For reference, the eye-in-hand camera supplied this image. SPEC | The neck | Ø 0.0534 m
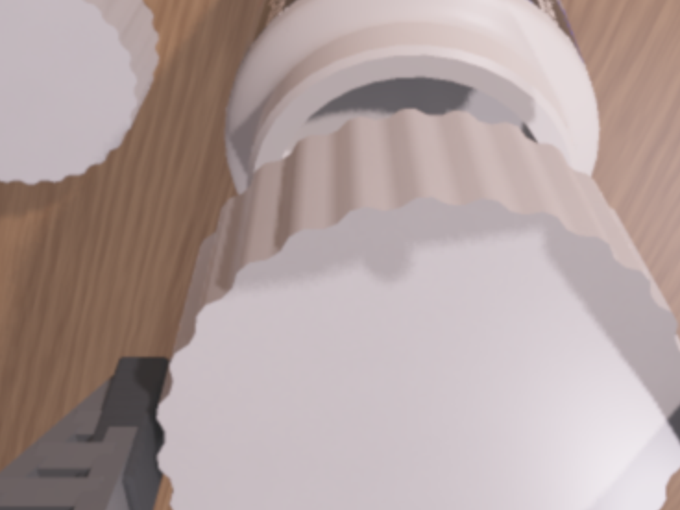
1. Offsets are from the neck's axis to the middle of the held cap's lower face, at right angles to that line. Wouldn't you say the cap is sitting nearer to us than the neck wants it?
No
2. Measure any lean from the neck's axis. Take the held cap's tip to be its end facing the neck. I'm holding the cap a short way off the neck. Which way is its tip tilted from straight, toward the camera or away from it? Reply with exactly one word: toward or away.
away
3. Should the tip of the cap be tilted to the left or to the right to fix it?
The tip should be tilted to the right.
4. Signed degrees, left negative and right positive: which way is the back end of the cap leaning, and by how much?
+4°
